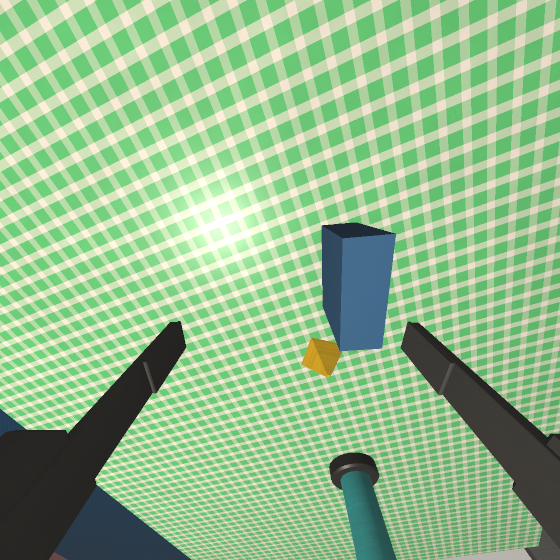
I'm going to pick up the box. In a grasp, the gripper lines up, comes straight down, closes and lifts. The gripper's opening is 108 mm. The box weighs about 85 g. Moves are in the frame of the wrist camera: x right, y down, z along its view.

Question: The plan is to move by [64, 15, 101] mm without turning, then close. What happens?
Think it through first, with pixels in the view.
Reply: Open fingertips: [296, 322] and [405, 322]
Their height above the table: 63 mm
Way in: clear.
The fingers overlap it by 22 mm from their tips.
Width at the pads: 38 mm
Once gripped, the pads press on it head-on.
Weight: about 85 g
Center of mass: [348, 280], 37 mm horizontally from the middle of where it's gripped
The pads can hold that.
Answer: It's held firmly, and lifts cleanly.

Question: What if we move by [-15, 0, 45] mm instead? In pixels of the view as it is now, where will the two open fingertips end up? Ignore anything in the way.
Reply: [193, 317] and [344, 317]

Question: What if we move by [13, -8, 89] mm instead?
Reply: [243, 299] and [358, 300]

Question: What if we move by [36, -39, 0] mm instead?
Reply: [257, 254] and [477, 254]

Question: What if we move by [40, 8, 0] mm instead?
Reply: [264, 351] and [485, 352]

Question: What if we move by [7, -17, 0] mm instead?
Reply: [198, 299] and [418, 299]

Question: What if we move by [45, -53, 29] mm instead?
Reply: [276, 239] and [446, 238]

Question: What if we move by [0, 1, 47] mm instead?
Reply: [214, 318] and [363, 318]

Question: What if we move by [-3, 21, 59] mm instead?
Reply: [215, 340] and [353, 340]
